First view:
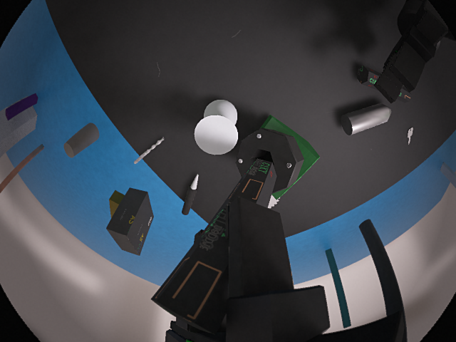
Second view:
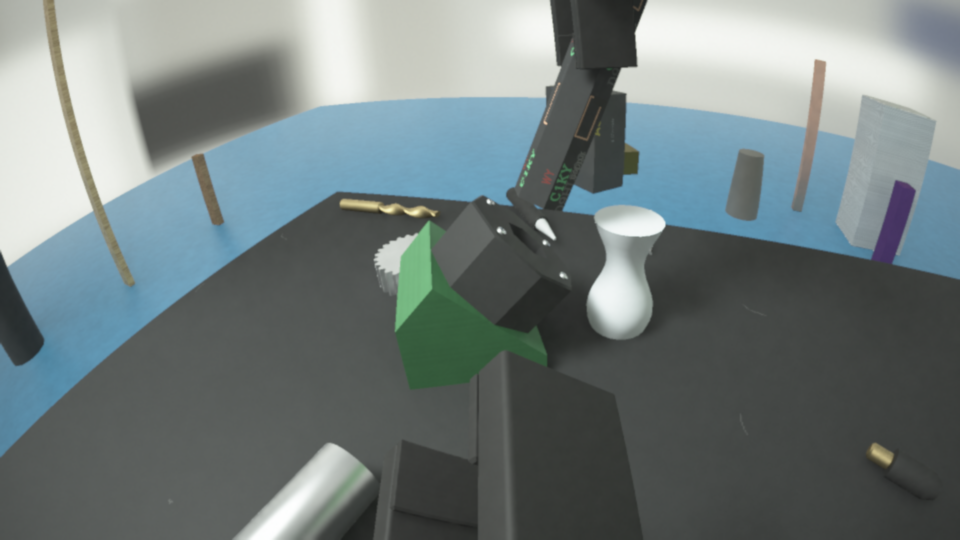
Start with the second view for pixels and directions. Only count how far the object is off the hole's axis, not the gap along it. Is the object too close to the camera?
Yes.
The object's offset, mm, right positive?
-9.4 mm
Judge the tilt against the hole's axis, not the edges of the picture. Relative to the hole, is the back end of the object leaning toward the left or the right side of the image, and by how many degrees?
Toward the left side, 19 degrees
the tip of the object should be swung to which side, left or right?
left
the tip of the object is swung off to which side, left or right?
right
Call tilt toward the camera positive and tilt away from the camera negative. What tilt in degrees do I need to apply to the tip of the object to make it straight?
+8°
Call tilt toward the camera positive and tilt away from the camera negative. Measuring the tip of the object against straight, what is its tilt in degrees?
-8°
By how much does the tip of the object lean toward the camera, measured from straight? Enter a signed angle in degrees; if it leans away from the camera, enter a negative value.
-8°
